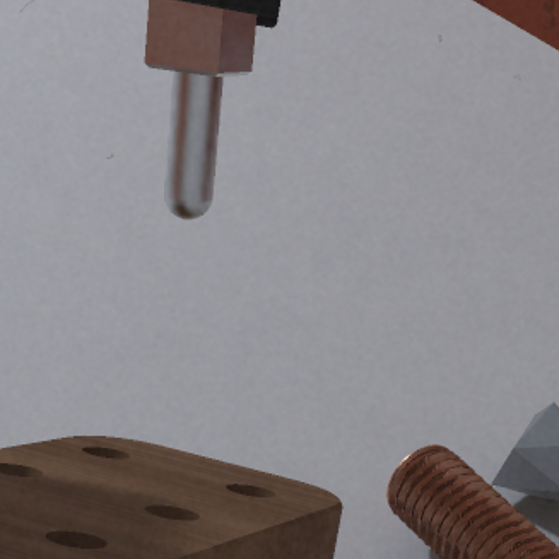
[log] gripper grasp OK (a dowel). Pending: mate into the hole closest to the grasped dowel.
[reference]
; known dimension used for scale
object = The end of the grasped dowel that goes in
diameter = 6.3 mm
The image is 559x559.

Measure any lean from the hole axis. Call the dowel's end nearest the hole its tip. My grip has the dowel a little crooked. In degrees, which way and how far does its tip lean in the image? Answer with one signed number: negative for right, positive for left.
-4°
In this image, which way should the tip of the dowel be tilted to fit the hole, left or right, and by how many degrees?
Left, 4 degrees
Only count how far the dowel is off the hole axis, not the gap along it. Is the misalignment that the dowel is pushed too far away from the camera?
No
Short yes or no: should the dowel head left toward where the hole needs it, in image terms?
No
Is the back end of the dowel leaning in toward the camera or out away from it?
toward
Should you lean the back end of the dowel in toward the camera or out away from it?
away
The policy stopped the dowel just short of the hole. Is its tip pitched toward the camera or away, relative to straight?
Its tip is pitched away from the camera.
